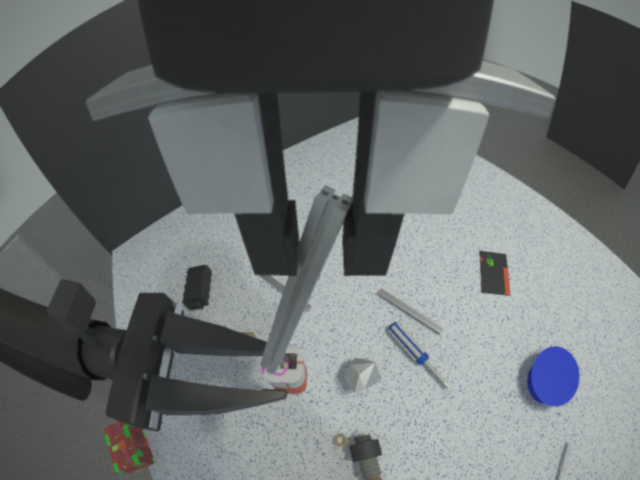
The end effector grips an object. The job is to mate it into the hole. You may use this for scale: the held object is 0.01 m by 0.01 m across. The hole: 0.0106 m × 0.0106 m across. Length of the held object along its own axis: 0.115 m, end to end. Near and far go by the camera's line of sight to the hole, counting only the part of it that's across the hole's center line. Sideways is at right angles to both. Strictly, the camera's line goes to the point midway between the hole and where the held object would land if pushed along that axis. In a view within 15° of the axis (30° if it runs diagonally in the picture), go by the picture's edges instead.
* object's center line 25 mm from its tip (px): (278, 343)
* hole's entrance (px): (288, 361)
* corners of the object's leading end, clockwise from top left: (267, 352), (282, 360), (275, 373), (259, 365)

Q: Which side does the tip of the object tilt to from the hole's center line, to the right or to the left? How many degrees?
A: 20 degrees left

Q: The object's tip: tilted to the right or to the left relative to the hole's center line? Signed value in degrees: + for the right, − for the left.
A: -20
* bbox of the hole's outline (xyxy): [279, 352, 297, 369]

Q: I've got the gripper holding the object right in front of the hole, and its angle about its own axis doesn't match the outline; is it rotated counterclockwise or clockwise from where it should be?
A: It's rotated 20° clockwise from where it should be.
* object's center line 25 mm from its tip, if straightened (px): (262, 349)
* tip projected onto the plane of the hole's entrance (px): (273, 366)
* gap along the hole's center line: 7 mm
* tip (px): (271, 362)

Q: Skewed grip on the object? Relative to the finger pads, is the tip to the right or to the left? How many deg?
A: 17 degrees left

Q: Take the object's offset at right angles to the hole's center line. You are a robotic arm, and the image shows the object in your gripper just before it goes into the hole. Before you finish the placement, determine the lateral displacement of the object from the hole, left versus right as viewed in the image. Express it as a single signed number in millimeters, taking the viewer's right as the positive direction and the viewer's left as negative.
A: -10 mm

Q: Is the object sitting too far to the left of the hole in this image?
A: Yes

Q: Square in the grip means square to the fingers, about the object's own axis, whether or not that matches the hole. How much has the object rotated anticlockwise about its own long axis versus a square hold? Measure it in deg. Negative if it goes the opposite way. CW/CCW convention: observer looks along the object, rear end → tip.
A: -19
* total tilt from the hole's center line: 20 degrees
